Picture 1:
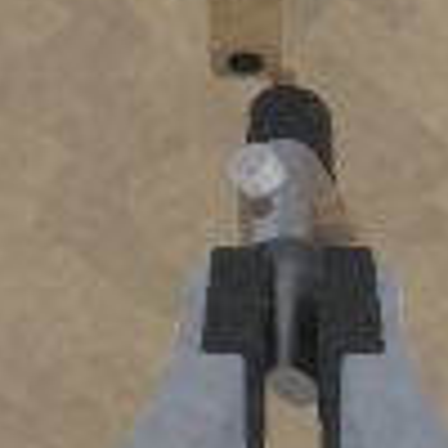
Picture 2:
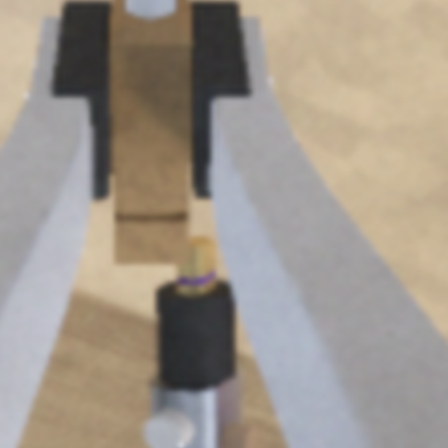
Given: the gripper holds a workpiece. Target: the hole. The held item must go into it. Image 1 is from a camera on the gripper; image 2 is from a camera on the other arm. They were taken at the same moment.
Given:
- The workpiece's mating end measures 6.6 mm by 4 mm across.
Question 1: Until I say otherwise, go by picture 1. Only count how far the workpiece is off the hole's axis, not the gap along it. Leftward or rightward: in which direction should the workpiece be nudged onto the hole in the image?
Leftward
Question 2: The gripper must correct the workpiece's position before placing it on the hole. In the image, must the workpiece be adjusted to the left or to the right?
To the left
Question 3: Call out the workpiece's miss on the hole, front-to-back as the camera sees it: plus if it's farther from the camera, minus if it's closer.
+1.7 mm
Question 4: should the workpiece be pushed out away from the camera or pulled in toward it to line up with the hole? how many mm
pulled in toward the camera, 1.7 mm
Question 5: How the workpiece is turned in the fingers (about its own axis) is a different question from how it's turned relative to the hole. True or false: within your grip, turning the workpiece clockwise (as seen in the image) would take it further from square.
False
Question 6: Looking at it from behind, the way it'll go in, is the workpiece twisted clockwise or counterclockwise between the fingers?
counterclockwise
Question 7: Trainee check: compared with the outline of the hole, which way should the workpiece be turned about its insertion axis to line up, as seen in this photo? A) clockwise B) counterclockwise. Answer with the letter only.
A
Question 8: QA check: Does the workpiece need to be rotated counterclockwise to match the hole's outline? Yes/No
No
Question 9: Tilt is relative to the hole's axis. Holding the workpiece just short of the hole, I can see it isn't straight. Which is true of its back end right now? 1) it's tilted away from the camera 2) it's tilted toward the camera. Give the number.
2
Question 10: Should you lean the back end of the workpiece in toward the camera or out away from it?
away
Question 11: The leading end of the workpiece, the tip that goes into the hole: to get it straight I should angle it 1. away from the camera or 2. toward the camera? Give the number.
2
